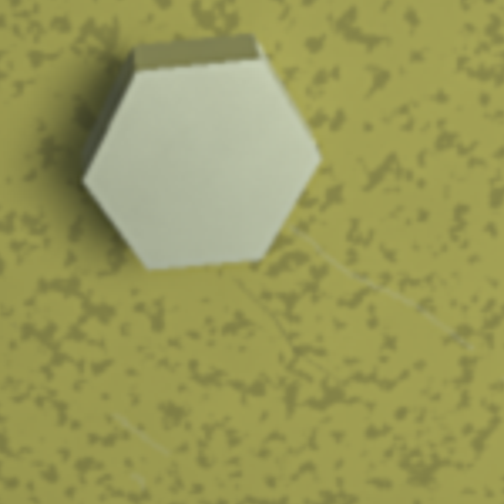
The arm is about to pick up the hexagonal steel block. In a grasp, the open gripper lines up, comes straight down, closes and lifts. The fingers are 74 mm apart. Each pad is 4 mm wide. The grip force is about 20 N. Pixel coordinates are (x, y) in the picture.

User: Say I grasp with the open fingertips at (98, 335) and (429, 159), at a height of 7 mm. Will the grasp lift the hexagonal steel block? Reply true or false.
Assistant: false
